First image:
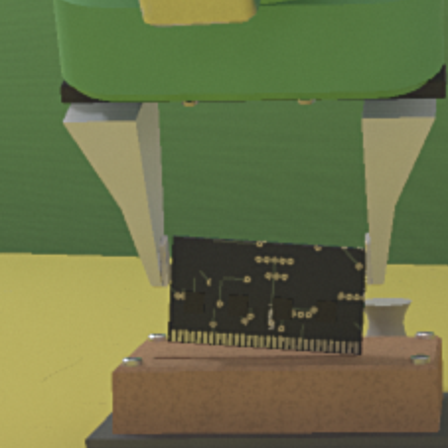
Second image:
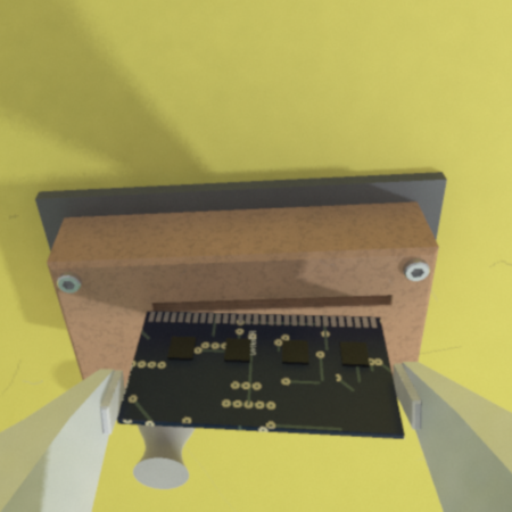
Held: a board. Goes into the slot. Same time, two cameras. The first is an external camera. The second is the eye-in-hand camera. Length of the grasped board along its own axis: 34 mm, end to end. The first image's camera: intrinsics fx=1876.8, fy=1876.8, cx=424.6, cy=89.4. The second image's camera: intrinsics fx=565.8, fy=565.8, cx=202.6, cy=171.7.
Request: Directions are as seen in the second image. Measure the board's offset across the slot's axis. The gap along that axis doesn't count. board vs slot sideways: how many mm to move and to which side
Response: 3 mm, right
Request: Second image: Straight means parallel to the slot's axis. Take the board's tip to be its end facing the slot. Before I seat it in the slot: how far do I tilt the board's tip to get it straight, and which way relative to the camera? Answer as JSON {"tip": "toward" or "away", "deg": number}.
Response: {"tip": "toward", "deg": 2.3}
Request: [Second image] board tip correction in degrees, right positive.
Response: -4.3
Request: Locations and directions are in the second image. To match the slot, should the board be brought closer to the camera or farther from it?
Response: Closer
